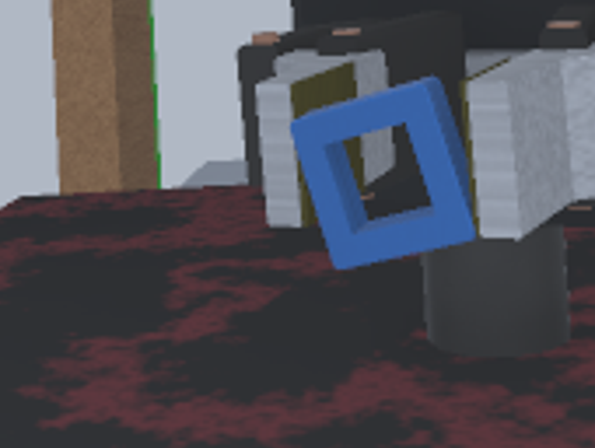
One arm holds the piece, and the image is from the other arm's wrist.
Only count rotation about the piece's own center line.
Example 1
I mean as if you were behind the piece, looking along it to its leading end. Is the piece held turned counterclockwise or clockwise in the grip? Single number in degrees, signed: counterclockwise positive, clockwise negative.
-14

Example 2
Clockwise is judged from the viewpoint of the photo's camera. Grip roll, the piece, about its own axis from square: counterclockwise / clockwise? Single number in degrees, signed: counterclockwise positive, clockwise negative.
+14

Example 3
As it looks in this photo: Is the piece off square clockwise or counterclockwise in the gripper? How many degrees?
14° counterclockwise
